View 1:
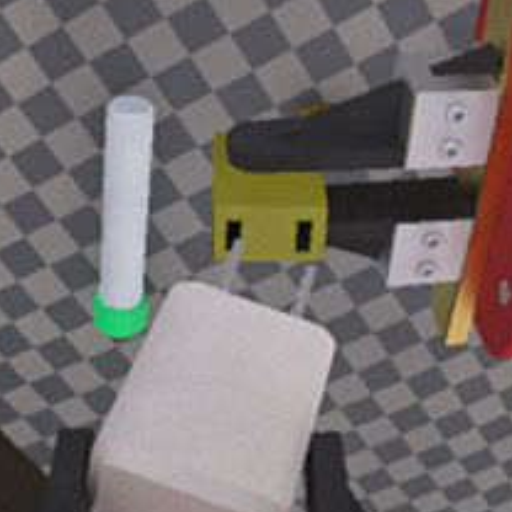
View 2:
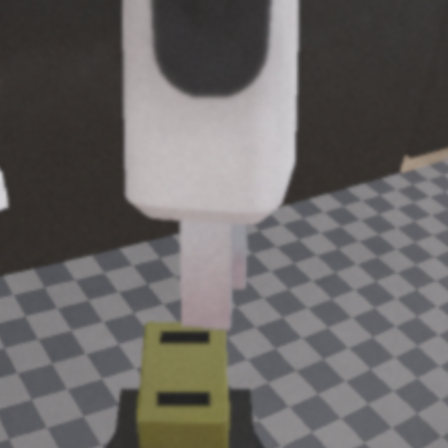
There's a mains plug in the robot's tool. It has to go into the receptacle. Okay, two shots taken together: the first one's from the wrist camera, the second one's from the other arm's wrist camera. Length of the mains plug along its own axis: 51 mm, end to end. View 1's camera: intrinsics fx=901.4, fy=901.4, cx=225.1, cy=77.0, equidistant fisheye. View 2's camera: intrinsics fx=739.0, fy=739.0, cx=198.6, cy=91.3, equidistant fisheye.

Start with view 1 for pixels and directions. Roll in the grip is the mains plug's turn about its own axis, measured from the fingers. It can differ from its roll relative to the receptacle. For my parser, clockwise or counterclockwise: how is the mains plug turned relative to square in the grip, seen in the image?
clockwise

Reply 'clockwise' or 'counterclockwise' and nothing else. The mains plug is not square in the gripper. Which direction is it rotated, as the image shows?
clockwise

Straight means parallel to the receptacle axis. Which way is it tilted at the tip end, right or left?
right

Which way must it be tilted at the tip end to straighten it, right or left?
left

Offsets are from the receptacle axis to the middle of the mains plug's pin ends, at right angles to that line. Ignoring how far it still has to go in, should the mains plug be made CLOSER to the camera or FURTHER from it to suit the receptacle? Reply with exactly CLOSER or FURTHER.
FURTHER

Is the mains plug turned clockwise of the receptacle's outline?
Yes.

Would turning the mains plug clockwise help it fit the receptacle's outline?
No.

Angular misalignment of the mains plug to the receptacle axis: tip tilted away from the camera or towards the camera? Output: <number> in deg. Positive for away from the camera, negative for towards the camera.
1.6

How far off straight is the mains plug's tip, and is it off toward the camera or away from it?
1.6°, away from the camera
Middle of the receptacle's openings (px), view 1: [268, 236]
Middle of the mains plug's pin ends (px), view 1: [272, 264]
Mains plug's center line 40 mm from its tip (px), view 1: [202, 452]
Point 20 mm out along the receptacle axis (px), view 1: [273, 315]
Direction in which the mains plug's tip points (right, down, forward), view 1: [0.28, -0.49, 0.83]
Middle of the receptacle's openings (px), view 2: [184, 367]
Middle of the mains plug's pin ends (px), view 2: [215, 306]
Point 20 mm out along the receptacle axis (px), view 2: [182, 264]
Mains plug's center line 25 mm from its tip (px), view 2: [217, 129]
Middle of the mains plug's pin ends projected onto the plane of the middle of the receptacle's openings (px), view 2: [214, 366]
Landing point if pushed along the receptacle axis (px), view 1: [269, 217]

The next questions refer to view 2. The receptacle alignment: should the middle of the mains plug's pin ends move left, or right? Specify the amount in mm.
Left, 4.5 mm

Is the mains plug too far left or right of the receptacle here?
right
